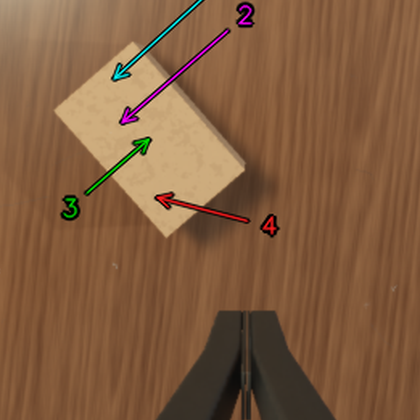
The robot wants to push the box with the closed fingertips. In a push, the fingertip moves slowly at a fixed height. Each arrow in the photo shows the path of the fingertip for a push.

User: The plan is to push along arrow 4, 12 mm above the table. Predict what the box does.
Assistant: It slides, and turns clockwise by about 25° (seen from above).
